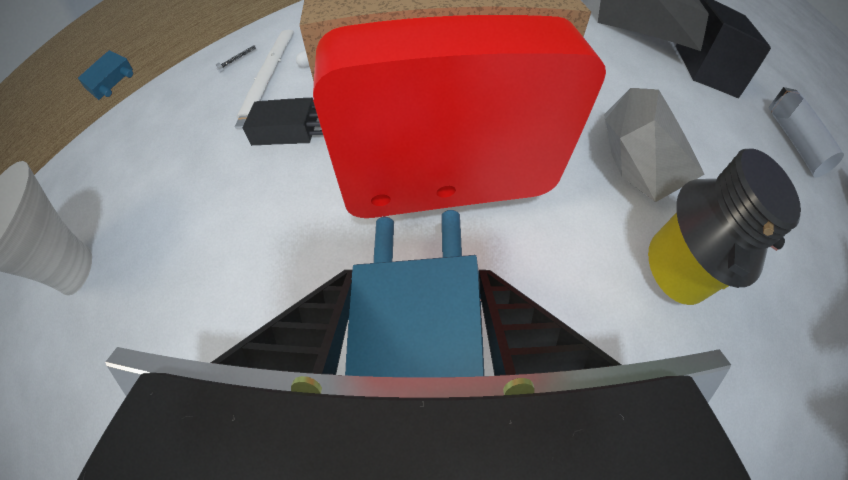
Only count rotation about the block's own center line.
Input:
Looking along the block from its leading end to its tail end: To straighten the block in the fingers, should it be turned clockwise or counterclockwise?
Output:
counterclockwise
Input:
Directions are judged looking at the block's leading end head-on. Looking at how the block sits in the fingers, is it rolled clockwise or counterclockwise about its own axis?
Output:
clockwise
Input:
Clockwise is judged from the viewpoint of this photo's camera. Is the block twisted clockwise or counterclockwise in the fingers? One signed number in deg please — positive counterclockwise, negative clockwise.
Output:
11
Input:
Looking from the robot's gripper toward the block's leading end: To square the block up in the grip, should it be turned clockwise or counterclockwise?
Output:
clockwise
